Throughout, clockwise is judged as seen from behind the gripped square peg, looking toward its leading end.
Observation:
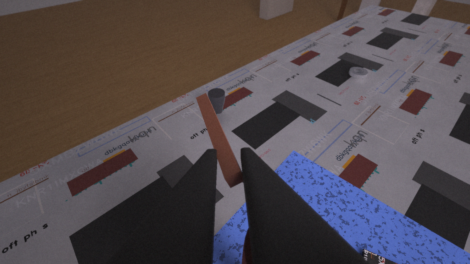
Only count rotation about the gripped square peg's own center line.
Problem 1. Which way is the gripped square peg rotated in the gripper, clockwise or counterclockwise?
counterclockwise
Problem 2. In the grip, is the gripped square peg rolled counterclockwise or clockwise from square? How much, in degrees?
counterclockwise, 19.3°
